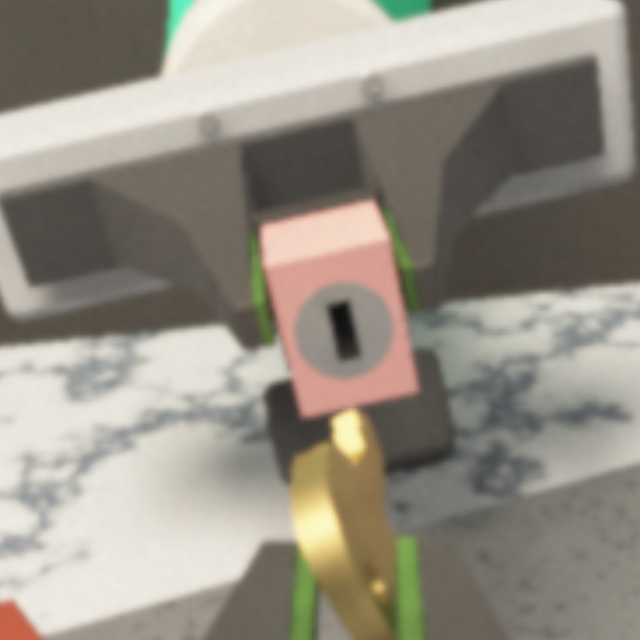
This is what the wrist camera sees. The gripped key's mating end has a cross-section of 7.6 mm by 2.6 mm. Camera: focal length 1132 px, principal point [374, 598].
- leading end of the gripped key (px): [358, 424]
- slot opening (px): [344, 331]
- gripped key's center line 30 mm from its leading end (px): [357, 559]
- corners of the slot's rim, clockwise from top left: [325, 304], [349, 298], [362, 357], [338, 362]
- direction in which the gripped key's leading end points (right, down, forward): [-0.01, -0.55, 0.83]
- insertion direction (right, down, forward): [-0.11, -0.53, 0.84]
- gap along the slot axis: 26.2 mm
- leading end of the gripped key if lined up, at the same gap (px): [363, 407]
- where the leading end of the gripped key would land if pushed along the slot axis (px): [340, 346]

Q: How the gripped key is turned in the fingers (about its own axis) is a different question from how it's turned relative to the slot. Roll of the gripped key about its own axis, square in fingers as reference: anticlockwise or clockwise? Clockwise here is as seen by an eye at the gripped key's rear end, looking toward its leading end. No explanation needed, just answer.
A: anticlockwise

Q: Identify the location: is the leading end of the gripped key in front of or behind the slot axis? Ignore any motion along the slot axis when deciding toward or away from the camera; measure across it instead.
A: behind

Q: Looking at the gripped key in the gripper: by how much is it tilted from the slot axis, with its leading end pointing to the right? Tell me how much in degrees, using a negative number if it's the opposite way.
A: 6

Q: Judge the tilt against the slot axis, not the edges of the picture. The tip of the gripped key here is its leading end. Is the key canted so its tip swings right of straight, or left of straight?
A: Right

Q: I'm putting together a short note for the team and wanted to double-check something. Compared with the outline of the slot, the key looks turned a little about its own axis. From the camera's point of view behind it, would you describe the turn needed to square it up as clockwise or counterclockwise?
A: Clockwise
